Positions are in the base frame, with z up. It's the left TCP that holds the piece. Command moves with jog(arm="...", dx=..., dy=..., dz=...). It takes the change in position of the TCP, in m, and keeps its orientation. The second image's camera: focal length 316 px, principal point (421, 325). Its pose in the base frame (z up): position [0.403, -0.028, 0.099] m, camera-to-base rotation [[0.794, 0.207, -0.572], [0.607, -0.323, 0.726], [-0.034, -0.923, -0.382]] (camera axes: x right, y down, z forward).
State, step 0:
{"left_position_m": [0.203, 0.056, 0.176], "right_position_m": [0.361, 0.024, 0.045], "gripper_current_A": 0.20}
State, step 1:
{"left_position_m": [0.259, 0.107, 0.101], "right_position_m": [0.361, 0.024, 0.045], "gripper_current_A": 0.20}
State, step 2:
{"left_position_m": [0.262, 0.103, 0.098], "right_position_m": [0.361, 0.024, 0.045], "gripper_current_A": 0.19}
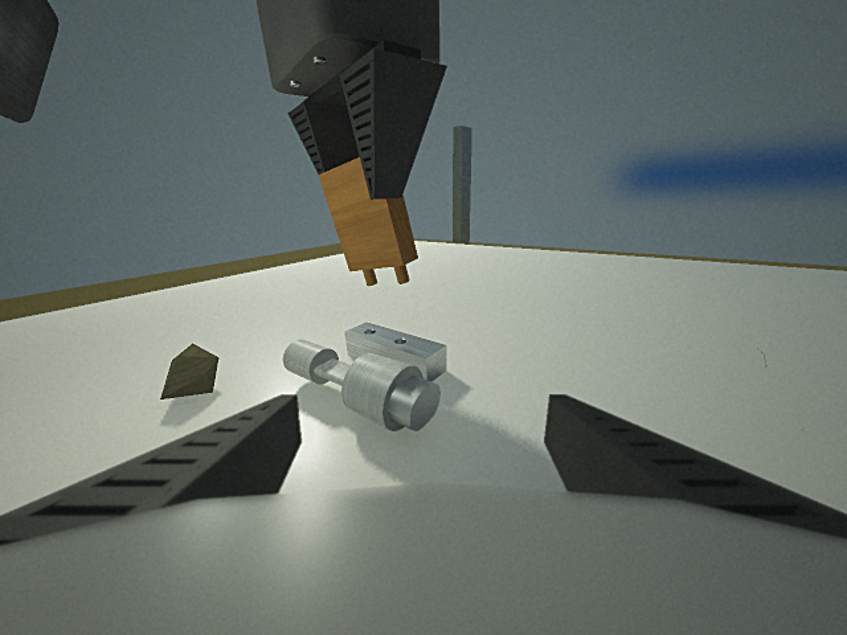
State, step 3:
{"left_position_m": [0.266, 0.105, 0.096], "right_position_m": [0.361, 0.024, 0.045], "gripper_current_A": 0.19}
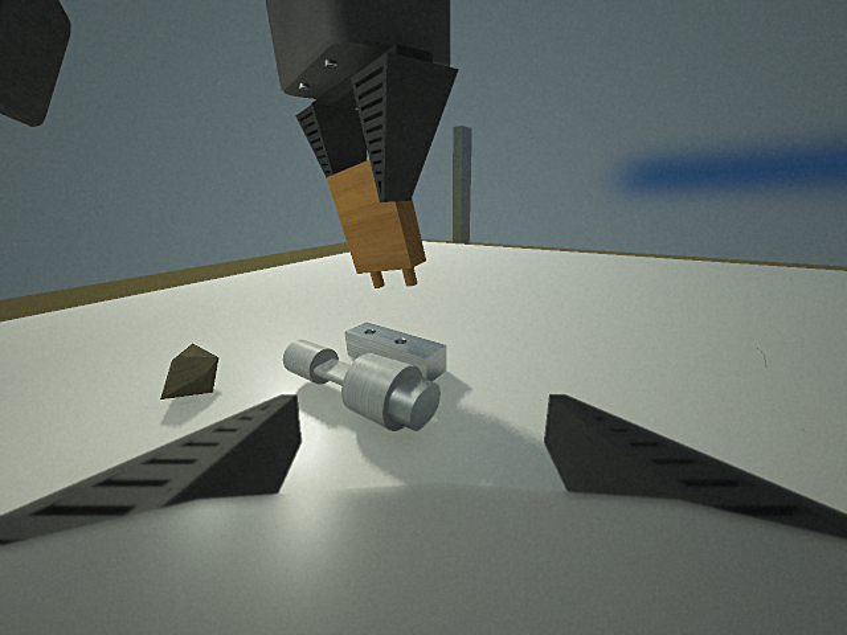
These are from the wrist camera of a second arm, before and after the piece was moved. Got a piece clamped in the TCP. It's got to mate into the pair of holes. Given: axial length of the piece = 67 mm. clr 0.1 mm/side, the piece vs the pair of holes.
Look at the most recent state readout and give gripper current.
0.19 A
